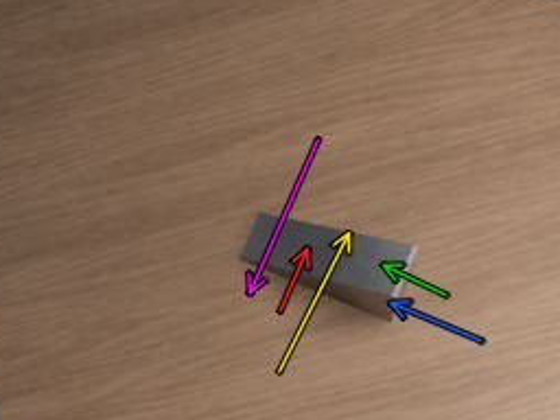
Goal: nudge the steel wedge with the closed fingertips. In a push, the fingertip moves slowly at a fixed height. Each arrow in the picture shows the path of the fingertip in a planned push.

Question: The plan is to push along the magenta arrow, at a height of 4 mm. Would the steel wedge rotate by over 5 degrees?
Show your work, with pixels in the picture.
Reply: The push goes from [318, 139] to [250, 292].
In the picture, it goes mostly down.
The center of mass is at [347, 268]. Projected to the push's height, it's at [347, 275].
The push's line passes left of the center of mass.
Pushing down, left of the center of mass, turns it counterclockwise.
Answer: Yes.
